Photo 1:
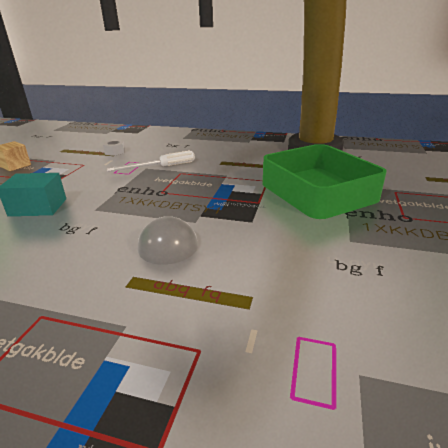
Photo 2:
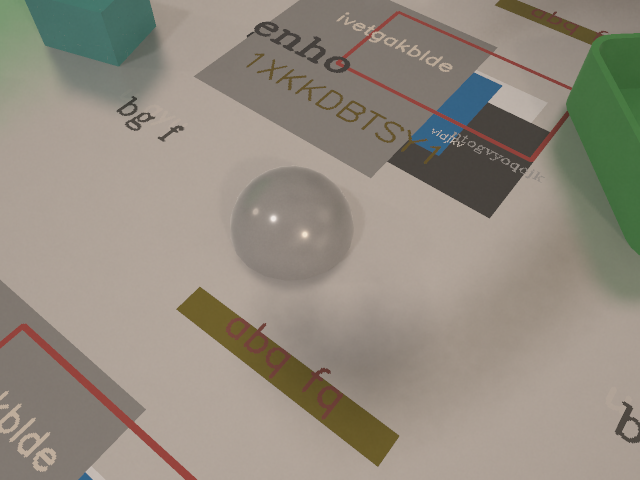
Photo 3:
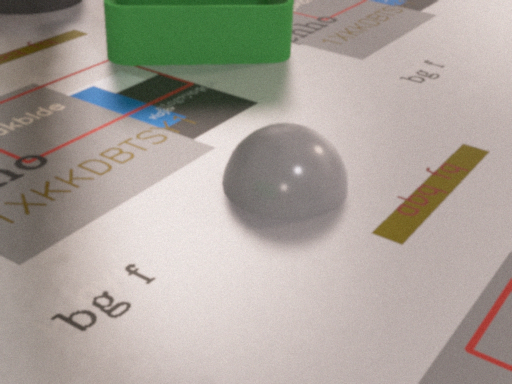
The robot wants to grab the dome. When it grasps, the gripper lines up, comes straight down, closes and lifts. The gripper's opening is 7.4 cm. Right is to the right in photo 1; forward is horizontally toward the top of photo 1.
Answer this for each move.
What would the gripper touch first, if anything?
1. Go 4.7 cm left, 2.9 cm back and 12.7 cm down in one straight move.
Nothing
